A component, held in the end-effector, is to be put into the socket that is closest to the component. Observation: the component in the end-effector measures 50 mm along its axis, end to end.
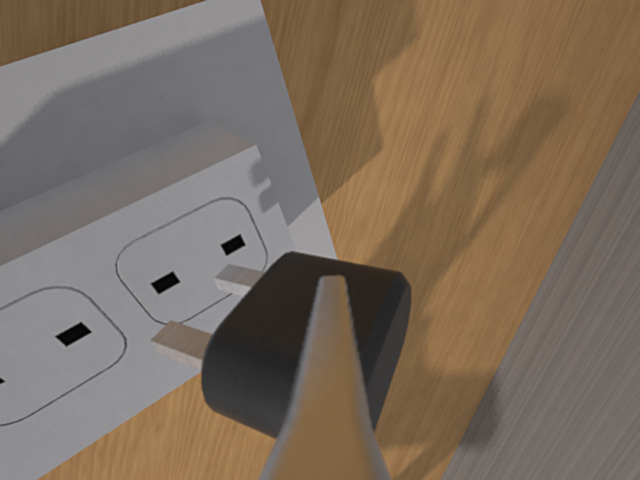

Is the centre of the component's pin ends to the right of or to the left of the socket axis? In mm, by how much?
Left, 6.3 mm

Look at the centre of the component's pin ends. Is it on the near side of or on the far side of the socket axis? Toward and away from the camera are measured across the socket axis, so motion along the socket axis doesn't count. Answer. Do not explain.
Near side

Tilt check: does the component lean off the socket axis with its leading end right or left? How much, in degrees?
Left, 33 deg

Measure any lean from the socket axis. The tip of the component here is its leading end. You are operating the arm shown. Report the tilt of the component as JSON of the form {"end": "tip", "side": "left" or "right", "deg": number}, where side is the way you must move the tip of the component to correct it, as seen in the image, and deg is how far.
{"end": "tip", "side": "right", "deg": 33}

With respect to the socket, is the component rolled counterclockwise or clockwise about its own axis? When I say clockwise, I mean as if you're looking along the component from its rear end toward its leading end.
Clockwise

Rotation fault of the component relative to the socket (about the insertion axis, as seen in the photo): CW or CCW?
CW
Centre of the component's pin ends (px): (194, 303)
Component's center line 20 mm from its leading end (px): (261, 323)
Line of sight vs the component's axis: 50 deg
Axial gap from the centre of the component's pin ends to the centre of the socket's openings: 18.9 mm
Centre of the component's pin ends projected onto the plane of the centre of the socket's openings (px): (177, 268)
